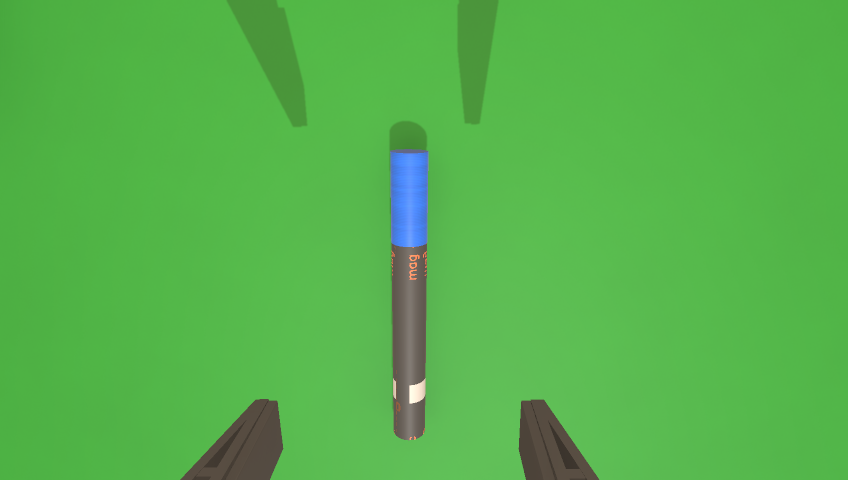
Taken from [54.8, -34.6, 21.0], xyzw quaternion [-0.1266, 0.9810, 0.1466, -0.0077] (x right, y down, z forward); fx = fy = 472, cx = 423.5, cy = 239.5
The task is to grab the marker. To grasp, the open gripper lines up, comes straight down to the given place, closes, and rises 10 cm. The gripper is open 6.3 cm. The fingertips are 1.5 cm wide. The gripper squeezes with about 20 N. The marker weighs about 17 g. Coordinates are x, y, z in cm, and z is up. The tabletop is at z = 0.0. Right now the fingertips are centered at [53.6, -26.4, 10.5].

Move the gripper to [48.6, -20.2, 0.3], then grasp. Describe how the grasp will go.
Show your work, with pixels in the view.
Open fingertips: [418, 411] and [541, 411]
Their height above the table: 0.3 cm
Way in: a finger hits the marker at [408, 415].
Answer: A finger hits the marker on the way in.
